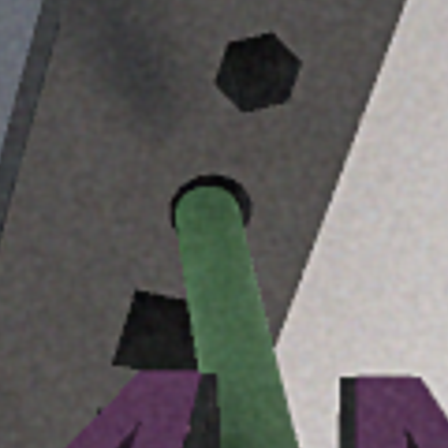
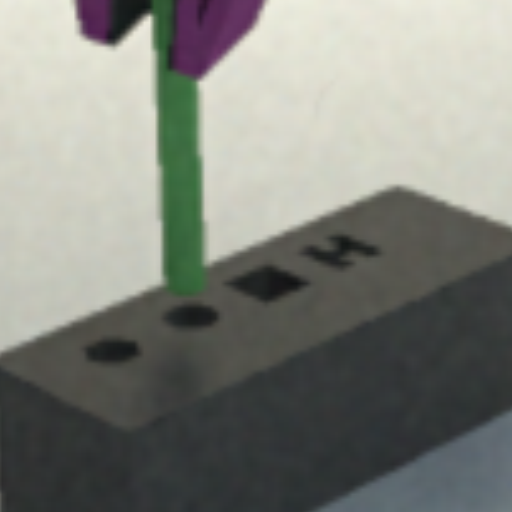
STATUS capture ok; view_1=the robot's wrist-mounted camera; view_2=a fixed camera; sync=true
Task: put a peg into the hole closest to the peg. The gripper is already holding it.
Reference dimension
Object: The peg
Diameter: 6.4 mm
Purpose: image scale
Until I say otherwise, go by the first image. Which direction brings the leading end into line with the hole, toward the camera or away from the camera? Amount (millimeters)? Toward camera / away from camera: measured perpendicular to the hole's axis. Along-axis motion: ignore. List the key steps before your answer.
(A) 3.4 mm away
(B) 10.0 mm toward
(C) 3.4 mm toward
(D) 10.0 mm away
The first image: leading end at [206, 213], hole at [210, 211]
The second image: leading end at [185, 288], hole at [191, 316]
Let g be the gap along the axis, d the offset away from the first image's camera, and s the offset to the right in the first image
s ≈ -0.4 mm
In the first image it looks 0.1 mm out along the axis: 0.48 g + 0.88 d = 0.1
In the second image it looks 4.3 mm out along the axis: 0.9 g + 0.42 d + 0.16 s = 4.3
Solving: g = 6.4 mm, d = -3.4 mm
Final answer: A

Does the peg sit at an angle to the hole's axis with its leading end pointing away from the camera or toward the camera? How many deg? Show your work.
If it were straight, the peg would be seen about 29° from end-on
It's seen about 27° from end-on
Its tail end leans 29 - 27 = 2° toward the camera, so its leading end points away from the camera
Final answer: 2 deg away
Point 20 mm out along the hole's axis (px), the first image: [232, 313]
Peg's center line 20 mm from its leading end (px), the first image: [227, 317]
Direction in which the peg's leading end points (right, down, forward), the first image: [-0.17, -0.33, 0.93]
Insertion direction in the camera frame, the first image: [-0.18, -0.36, 0.92]
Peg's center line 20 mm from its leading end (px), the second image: [180, 168]
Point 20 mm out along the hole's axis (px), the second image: [187, 197]
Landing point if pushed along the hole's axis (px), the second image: [186, 326]
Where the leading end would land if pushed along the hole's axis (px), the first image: [201, 183]
